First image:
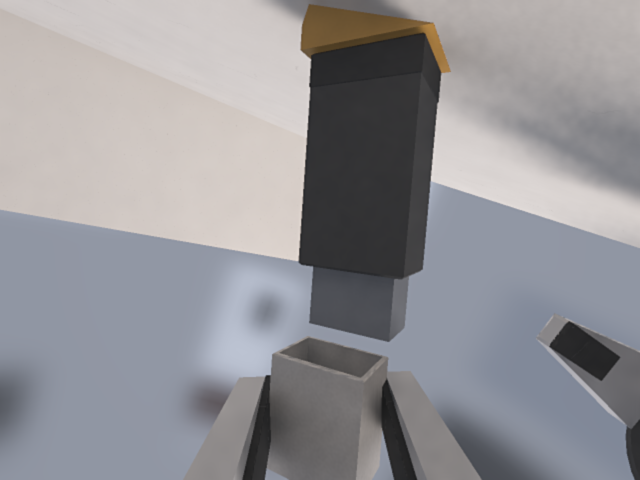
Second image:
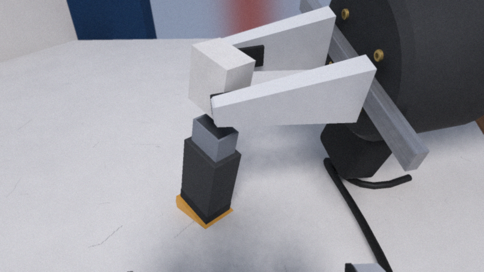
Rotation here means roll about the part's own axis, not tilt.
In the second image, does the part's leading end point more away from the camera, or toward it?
Away

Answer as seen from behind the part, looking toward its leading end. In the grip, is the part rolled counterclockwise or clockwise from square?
Counterclockwise

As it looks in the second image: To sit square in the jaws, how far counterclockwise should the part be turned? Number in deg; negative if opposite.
-29

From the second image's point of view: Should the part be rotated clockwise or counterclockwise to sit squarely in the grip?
Clockwise
